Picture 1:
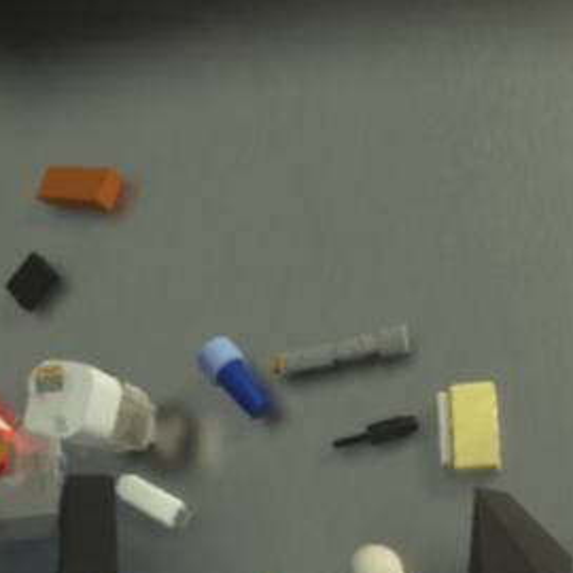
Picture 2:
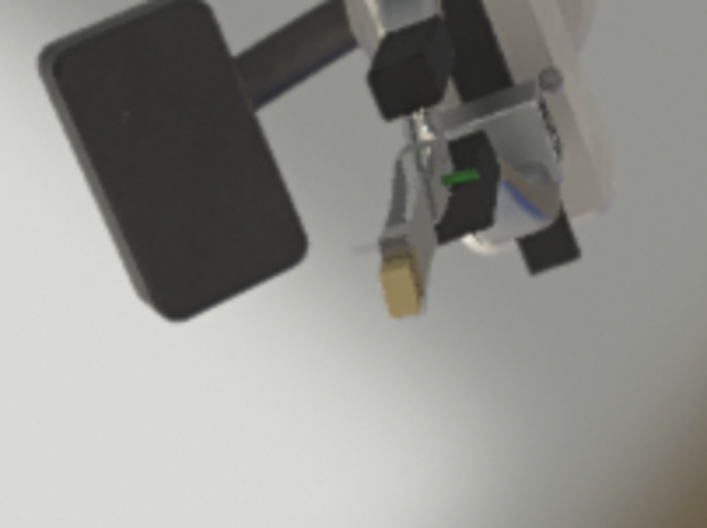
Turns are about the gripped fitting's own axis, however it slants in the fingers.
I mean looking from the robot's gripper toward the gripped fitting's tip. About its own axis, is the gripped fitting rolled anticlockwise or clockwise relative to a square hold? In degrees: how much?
9° anticlockwise
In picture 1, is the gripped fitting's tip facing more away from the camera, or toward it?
away
